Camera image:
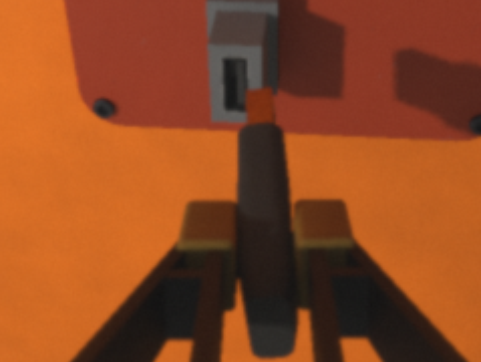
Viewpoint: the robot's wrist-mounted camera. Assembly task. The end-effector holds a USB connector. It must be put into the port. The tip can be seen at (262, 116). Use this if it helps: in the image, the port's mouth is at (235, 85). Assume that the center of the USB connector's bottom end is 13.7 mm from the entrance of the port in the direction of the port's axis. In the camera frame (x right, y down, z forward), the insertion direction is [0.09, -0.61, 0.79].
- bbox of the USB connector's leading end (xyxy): [245, 86, 278, 144]
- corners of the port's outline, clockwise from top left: (221, 56), (247, 57), (248, 112), (224, 111)
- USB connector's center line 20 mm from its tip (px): (265, 190)
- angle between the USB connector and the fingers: 19 deg
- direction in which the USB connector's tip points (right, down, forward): [-0.02, -0.61, 0.79]
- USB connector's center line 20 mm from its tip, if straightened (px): (251, 189)
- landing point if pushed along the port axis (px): (268, 74)

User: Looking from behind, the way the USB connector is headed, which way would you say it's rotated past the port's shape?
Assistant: Counterclockwise.

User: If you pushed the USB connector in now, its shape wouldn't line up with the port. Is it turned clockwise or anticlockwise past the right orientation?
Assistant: It's turned anticlockwise past it.

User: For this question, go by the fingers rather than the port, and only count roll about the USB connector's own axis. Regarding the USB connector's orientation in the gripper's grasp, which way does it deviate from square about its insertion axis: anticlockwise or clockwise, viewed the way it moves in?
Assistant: Anticlockwise

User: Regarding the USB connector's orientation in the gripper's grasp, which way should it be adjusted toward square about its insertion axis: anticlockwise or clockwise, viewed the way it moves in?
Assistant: Clockwise

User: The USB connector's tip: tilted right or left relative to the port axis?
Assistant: left

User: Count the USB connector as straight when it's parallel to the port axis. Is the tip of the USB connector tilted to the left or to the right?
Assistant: The tip is tilted to the left.

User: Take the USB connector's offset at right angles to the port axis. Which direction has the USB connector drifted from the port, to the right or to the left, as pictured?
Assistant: It has drifted to the right.

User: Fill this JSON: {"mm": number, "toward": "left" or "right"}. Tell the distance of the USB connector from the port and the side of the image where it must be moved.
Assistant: {"mm": 5.8, "toward": "left"}

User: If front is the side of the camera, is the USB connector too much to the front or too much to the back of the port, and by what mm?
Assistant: Too much to the front, 3.8 mm.

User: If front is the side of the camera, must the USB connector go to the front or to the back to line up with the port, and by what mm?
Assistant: To the back, 3.8 mm.
